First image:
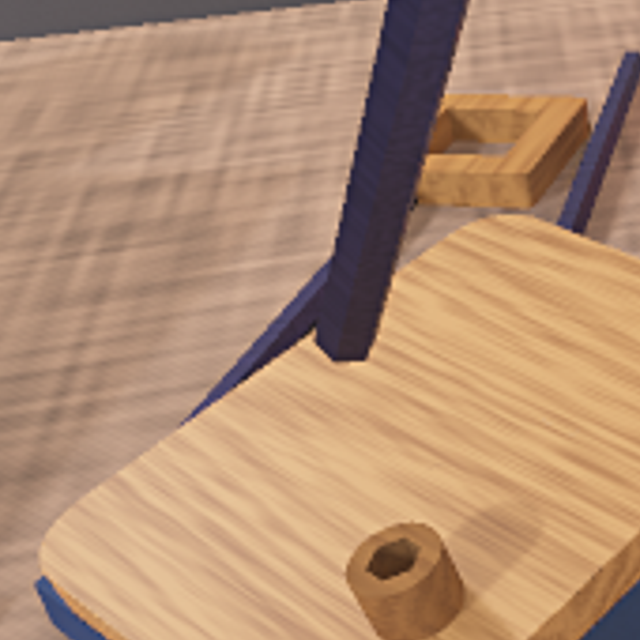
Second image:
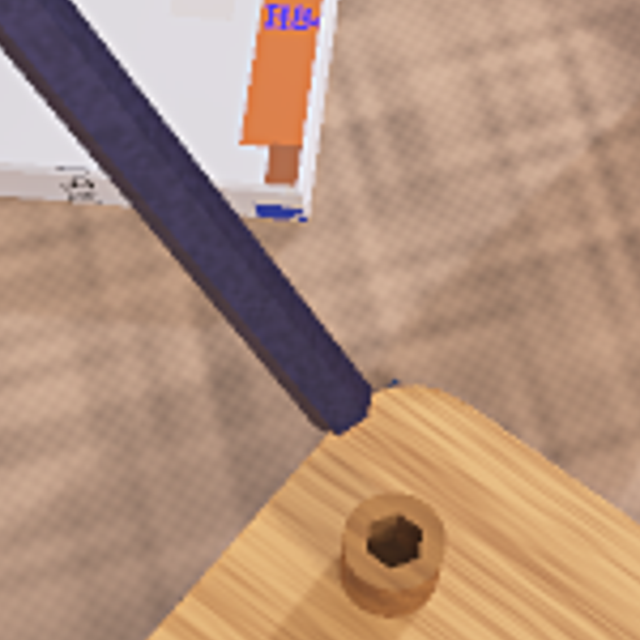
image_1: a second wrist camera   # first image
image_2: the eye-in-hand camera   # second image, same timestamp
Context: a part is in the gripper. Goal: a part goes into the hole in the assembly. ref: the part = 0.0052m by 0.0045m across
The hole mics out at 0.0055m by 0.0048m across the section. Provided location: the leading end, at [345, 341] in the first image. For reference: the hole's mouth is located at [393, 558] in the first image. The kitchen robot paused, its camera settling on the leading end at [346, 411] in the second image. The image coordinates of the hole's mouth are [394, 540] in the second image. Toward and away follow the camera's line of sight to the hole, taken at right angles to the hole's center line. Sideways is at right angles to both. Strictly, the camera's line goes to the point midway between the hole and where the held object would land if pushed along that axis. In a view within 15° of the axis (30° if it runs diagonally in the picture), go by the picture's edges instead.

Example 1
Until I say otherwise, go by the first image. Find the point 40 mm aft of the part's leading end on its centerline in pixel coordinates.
[419, 39]

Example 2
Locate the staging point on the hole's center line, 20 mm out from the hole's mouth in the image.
[315, 412]

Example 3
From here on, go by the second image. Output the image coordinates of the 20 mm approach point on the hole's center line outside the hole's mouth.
[410, 446]

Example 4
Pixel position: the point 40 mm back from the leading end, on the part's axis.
[26, 13]

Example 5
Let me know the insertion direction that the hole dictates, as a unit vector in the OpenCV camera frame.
[-0.12, 0.50, 0.86]

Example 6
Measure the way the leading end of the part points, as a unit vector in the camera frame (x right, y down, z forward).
[0.42, 0.64, 0.64]

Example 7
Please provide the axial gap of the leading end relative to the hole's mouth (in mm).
27.2 mm

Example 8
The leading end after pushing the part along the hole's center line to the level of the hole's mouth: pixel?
[334, 545]

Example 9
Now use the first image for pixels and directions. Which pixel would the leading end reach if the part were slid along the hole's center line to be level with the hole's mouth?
[448, 548]

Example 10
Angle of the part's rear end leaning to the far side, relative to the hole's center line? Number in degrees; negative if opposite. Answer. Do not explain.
-31

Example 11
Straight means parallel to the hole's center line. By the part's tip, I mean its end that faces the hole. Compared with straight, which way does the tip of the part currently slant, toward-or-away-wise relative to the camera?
Away from the camera

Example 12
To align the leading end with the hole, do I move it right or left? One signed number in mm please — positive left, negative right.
4.8

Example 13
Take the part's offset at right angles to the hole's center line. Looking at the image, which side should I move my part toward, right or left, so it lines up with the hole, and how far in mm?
Left, 4.8 mm
